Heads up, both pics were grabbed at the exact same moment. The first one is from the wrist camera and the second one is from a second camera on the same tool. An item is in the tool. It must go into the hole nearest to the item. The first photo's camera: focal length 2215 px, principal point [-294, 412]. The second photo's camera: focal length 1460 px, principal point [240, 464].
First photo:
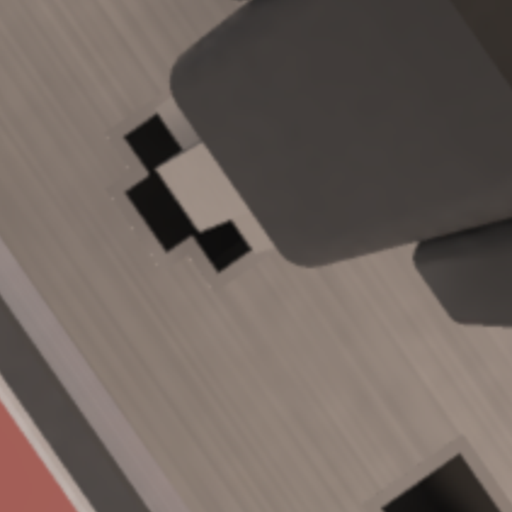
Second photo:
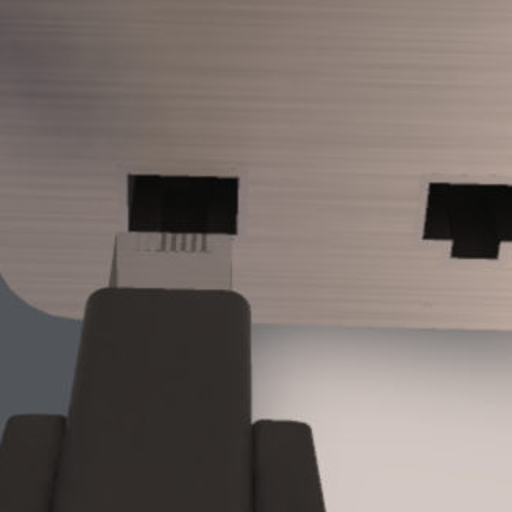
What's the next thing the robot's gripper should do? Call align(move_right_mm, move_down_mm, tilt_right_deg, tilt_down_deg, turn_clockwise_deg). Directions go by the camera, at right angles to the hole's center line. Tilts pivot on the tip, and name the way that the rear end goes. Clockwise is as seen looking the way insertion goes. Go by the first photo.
align(0.4, 0.3, 0, 0, 0)
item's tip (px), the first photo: [245, 152]
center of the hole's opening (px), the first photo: [210, 177]
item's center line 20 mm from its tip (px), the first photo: [330, 109]
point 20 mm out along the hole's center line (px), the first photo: [282, 142]
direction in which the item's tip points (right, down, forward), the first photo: [0.00, 0.01, 1.00]
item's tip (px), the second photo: [174, 261]
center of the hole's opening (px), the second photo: [182, 204]
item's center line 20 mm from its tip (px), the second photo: [166, 370]
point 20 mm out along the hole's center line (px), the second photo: [176, 299]
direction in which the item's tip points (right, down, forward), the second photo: [0.00, -0.60, 0.80]
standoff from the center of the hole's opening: 12.1 mm
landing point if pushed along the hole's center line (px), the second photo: [178, 205]
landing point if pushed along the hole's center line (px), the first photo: [204, 173]
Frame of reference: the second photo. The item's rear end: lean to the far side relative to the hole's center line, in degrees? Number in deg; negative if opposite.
0
